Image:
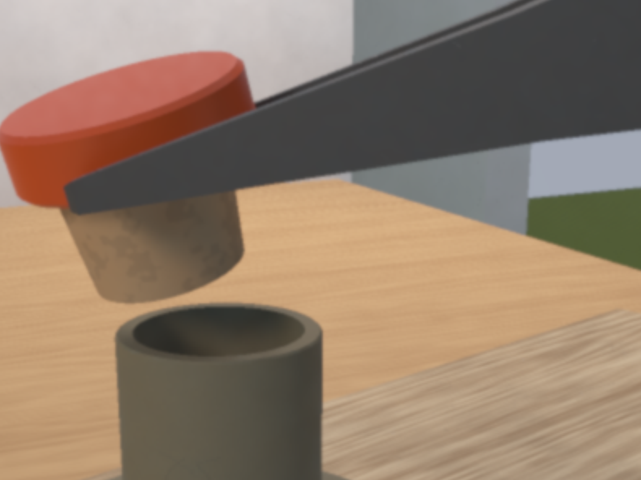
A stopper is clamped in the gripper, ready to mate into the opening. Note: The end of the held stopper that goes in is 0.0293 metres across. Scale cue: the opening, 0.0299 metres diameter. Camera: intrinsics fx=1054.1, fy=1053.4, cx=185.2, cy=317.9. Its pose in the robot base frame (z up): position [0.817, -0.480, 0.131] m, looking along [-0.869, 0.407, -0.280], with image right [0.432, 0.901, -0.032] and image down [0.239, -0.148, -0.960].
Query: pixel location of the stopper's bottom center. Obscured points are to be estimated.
(170, 267)
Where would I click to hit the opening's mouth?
(218, 329)
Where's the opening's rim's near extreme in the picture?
(221, 356)
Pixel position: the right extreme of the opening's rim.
(304, 326)
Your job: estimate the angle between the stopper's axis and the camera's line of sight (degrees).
69
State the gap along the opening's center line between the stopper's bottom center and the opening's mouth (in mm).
11.1
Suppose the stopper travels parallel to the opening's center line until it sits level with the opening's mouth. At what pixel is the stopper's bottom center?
(172, 329)
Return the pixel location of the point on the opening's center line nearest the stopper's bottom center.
(216, 267)
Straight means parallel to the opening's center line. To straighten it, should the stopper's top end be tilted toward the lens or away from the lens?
Away from the lens, 9 degrees.
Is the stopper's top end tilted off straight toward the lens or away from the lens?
Toward the lens, 9 degrees.
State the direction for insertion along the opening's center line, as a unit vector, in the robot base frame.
[0.00, 0.00, -1.00]
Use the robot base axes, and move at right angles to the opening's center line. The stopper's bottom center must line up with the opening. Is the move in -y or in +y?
+y
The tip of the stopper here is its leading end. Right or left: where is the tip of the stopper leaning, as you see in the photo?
right
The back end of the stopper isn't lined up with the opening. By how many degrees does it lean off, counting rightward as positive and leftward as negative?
-13°
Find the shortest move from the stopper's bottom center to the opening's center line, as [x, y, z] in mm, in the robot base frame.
[4.2, 6.8, 0.0]
